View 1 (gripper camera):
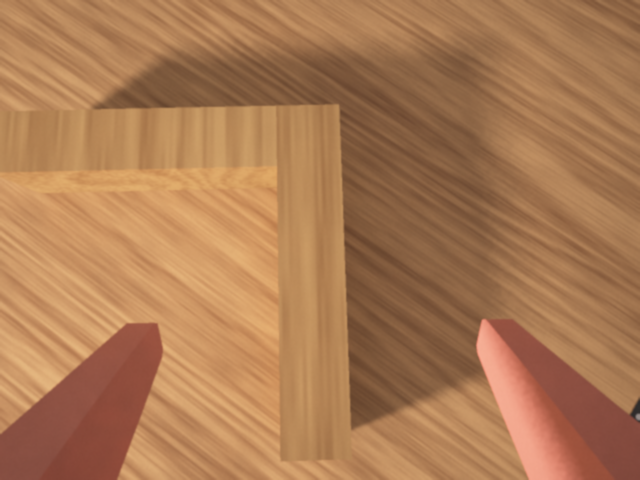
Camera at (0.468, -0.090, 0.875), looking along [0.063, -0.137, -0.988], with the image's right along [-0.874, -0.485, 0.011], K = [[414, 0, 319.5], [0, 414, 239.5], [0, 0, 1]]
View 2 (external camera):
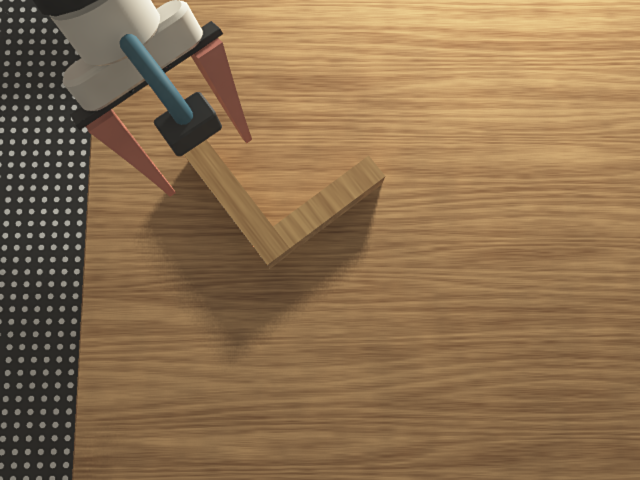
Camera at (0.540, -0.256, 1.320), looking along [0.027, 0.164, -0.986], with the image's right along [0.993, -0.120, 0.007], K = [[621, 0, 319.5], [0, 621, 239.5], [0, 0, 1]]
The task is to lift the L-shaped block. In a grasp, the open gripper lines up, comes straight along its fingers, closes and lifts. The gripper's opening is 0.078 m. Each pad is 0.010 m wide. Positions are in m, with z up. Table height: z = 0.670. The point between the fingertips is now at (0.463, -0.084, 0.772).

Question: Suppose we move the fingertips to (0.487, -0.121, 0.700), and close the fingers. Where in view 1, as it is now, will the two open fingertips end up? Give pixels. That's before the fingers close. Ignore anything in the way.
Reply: (220, 219) and (400, 218)

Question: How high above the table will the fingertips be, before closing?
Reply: 0.030 m

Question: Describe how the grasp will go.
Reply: It's held firmly, and lifts cleanly.

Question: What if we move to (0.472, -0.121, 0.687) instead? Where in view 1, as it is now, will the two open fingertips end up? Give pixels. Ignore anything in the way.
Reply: (255, 240) and (424, 238)
